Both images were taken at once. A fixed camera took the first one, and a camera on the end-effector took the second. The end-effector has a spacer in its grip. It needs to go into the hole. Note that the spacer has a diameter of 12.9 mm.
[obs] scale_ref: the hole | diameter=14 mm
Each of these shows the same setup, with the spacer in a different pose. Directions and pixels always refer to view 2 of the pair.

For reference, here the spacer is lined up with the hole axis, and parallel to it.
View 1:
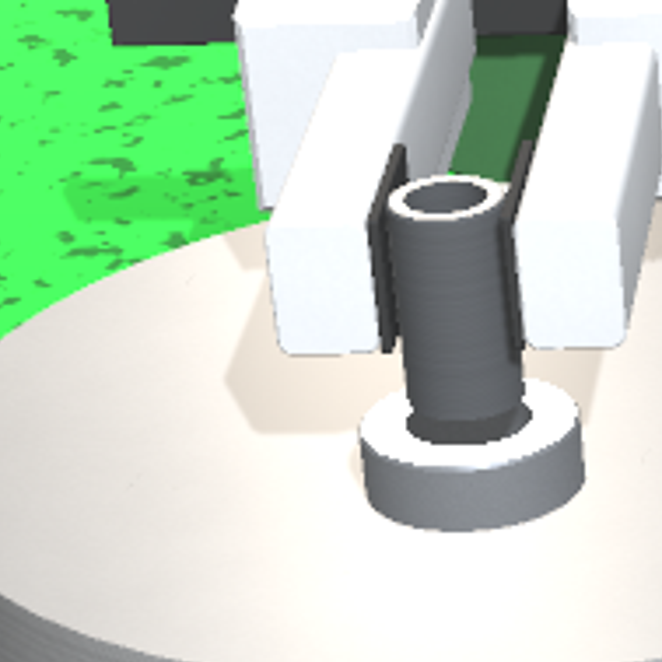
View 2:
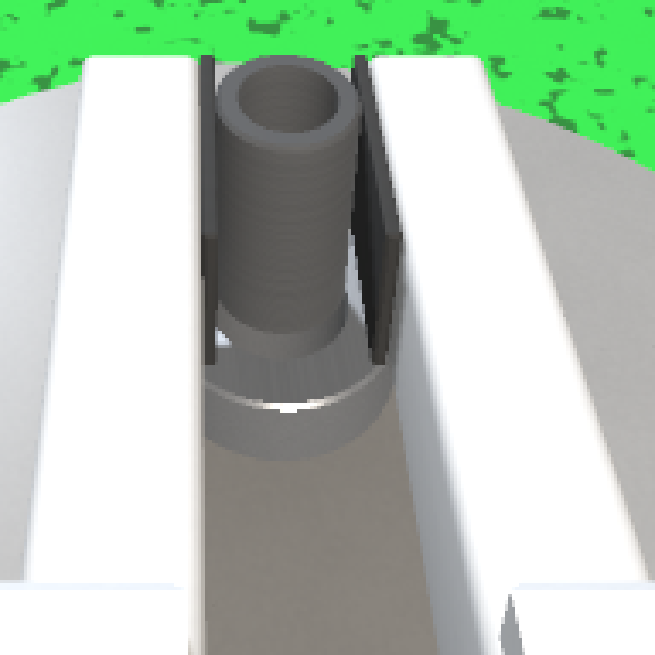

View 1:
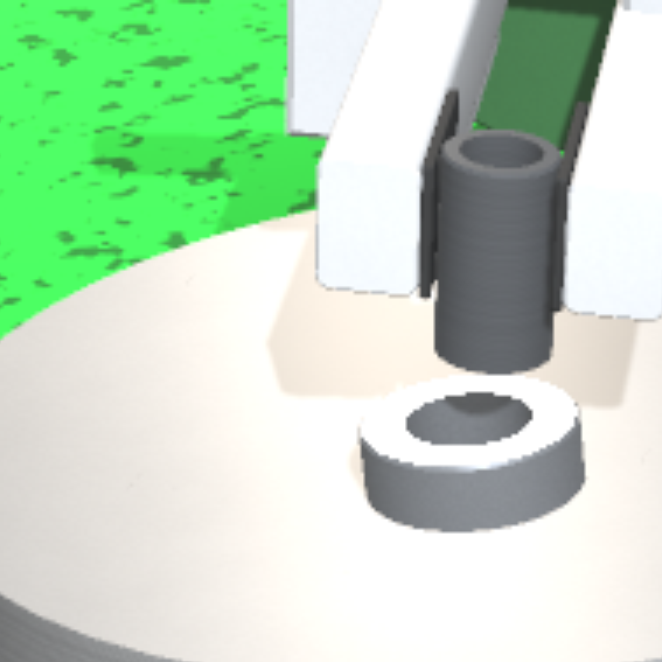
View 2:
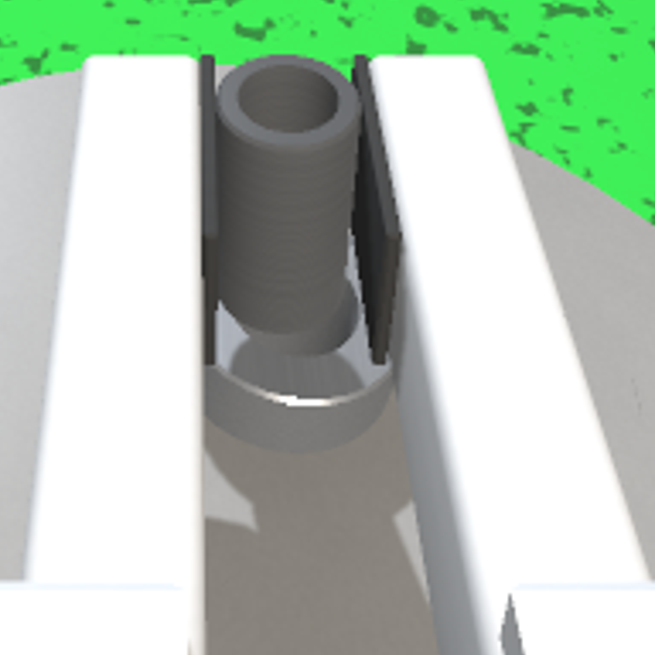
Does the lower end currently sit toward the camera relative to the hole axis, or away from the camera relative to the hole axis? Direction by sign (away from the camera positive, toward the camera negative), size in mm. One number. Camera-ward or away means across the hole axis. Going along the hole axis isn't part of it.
-4.2

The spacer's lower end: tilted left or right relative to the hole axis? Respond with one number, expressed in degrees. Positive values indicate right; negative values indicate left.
8
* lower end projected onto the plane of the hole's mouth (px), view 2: (267, 324)

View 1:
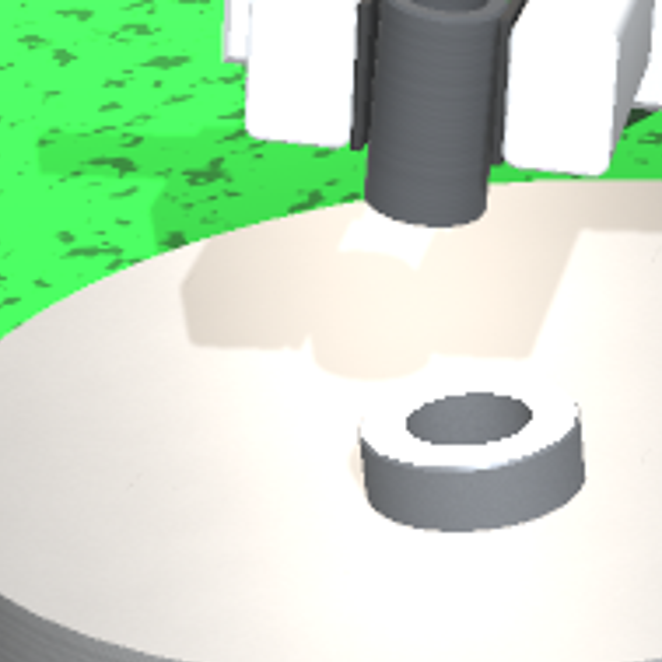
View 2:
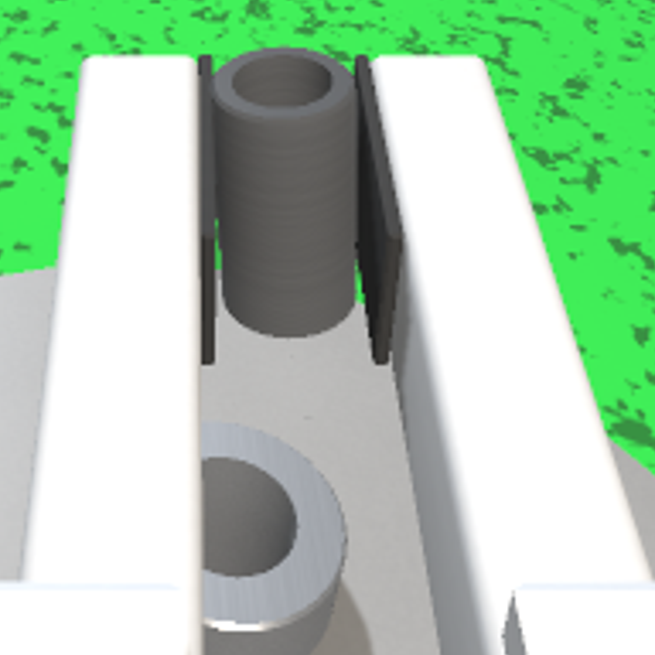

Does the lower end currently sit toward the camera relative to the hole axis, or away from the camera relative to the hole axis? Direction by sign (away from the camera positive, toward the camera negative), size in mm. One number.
2.9

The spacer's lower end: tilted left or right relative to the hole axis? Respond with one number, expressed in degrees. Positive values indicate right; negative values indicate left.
11
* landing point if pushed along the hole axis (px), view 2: (245, 494)

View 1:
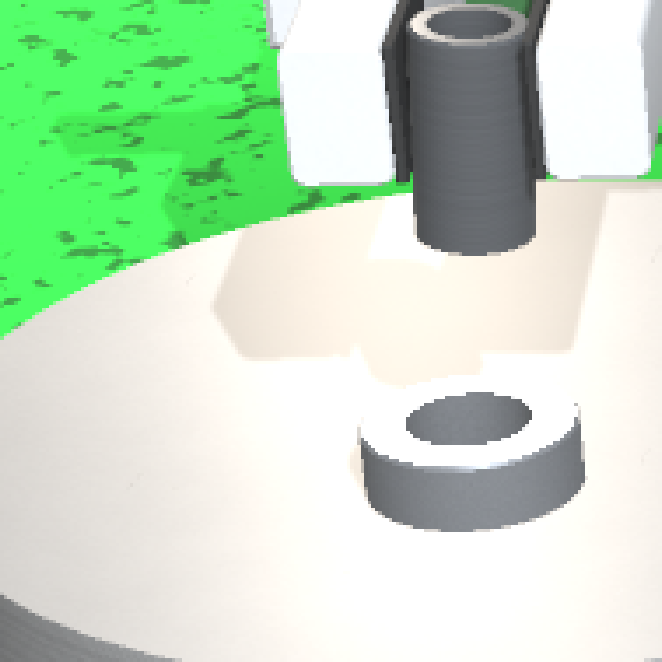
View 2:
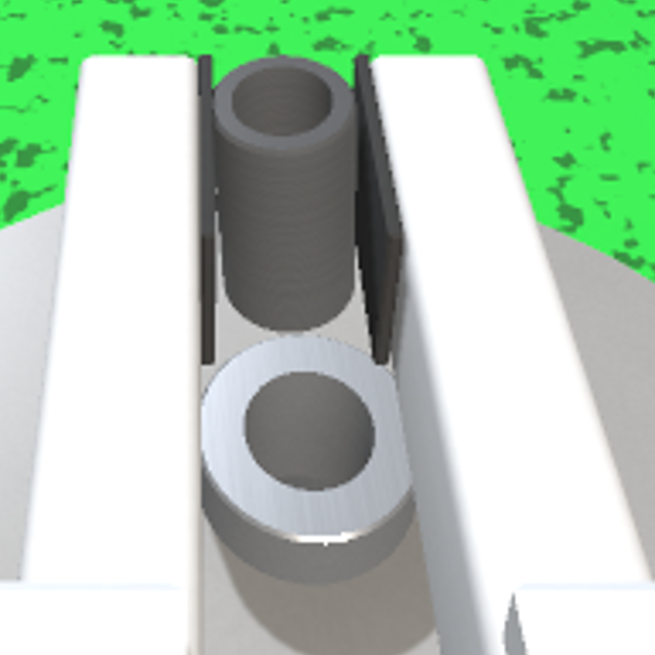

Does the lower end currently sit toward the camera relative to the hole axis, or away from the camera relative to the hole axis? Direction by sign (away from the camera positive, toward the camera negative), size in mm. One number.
0.6

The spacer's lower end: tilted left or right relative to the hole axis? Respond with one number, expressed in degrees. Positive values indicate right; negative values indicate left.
4
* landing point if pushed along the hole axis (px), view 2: (280, 419)

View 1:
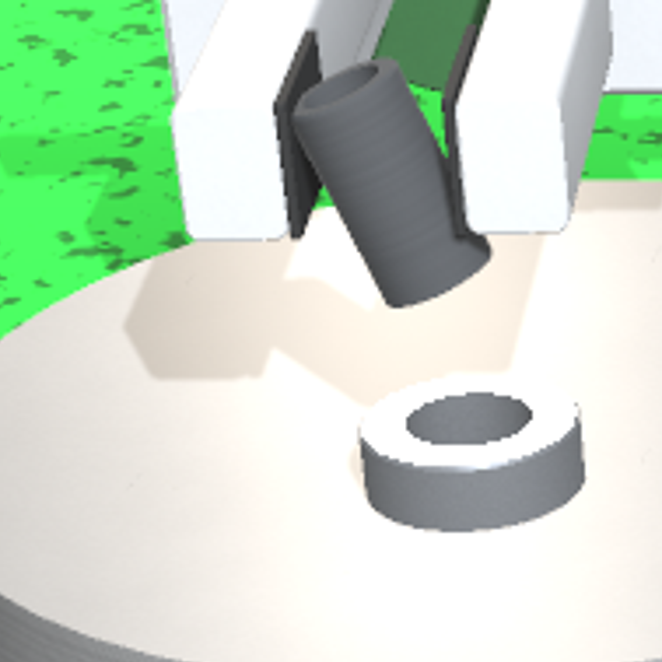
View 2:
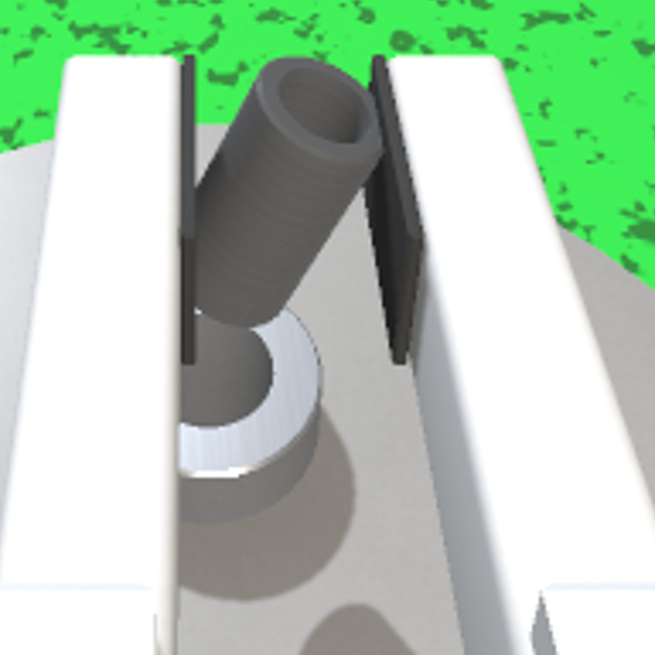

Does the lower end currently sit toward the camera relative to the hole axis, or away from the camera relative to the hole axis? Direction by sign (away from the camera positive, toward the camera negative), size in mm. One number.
-1.3

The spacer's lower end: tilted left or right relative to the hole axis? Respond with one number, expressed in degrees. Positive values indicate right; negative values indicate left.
-21
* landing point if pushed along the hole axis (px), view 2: (225, 379)
